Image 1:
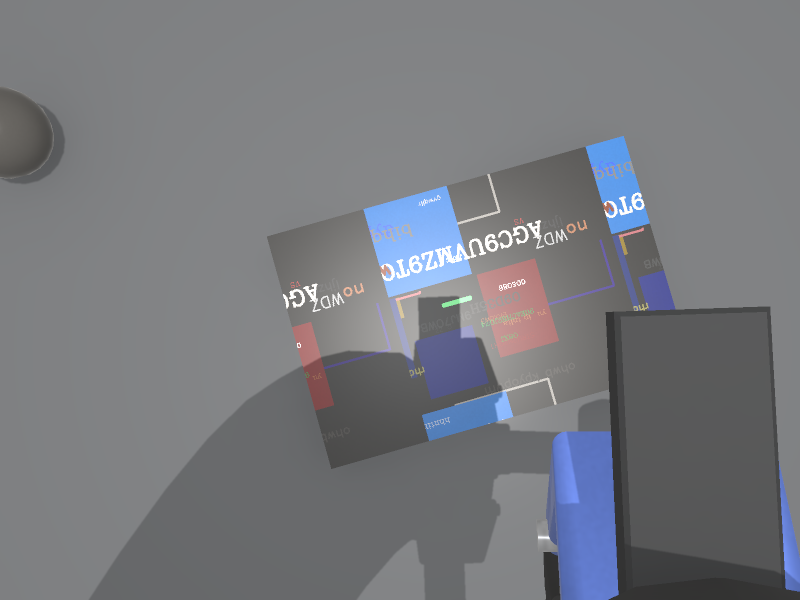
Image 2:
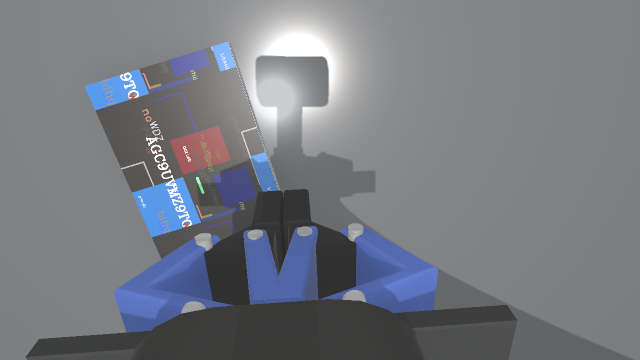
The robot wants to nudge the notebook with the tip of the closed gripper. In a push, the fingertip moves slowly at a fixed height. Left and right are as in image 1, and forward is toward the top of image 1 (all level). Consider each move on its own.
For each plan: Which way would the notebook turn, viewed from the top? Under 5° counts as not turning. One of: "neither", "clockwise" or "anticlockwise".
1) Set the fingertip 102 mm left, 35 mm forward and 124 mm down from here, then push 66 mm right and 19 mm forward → neither
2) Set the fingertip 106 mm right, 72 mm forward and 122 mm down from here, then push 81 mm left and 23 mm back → clockwise
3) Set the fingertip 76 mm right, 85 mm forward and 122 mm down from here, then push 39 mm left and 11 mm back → neither
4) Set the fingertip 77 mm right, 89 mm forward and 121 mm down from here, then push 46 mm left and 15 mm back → neither
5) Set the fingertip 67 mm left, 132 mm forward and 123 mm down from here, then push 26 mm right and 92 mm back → anticlockwise
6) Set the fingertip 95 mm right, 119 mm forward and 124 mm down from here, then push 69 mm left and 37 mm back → neither
